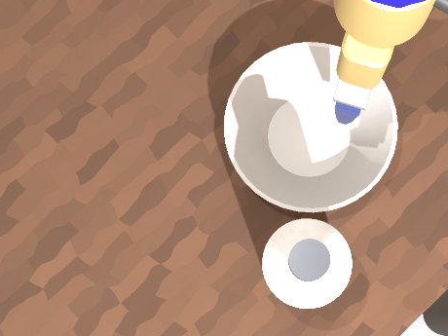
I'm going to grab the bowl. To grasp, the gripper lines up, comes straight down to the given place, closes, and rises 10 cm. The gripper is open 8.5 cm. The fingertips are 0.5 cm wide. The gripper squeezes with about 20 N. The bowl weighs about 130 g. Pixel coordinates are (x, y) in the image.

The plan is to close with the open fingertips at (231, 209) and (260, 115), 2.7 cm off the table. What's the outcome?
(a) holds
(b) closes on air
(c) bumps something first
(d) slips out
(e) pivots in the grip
e
